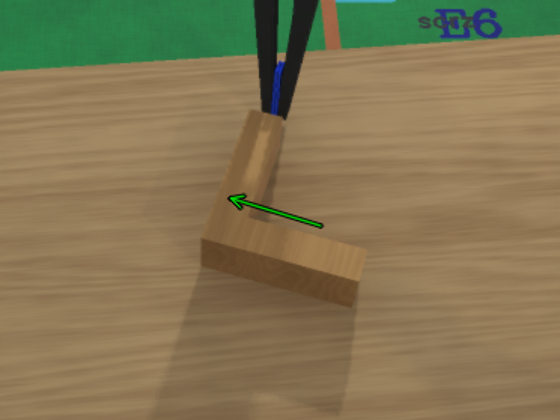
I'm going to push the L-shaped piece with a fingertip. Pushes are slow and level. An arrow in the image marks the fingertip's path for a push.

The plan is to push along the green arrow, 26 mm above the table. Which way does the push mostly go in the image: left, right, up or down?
left

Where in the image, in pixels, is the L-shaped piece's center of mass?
(266, 220)

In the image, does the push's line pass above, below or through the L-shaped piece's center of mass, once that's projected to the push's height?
Through it

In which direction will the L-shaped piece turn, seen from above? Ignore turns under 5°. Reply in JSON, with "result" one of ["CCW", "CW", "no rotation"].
{"result": "no rotation"}
